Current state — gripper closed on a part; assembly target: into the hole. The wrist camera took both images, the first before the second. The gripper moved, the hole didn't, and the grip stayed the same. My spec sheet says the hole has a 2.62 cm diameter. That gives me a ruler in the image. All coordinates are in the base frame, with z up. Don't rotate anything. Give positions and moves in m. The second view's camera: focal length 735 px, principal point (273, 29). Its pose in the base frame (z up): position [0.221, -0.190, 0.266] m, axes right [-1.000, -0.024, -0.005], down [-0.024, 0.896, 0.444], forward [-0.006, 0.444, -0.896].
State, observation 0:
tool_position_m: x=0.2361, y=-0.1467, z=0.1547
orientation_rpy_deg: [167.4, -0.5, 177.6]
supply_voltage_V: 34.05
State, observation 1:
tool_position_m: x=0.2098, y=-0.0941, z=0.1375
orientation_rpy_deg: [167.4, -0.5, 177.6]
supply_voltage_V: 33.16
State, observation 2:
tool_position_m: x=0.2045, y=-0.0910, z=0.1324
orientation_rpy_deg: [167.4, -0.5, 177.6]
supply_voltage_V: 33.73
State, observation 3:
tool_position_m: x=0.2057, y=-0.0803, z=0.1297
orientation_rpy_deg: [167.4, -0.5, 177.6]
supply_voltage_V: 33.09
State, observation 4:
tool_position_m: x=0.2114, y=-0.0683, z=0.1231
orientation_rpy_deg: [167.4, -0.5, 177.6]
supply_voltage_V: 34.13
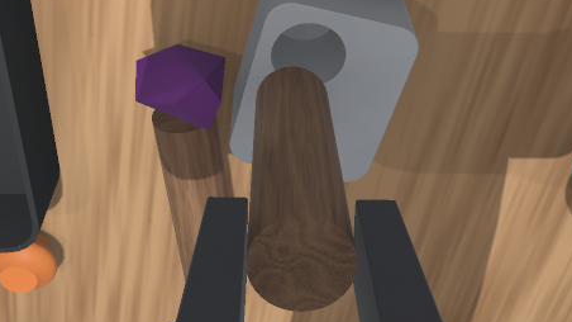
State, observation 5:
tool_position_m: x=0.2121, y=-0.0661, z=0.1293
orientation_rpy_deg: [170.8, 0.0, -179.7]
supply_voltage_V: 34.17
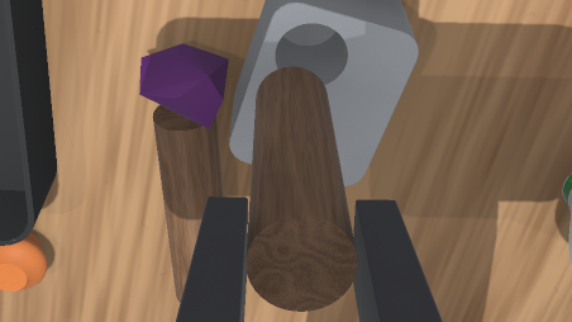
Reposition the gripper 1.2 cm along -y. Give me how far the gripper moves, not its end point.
x=0.0000, y=-0.0120, z=0.0000
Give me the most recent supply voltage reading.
34.17 V
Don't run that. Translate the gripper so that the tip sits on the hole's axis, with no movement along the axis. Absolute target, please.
x=0.2054, y=-0.0799, z=0.1293
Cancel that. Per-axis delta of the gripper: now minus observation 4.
x=0.0007, y=0.0022, z=0.0062
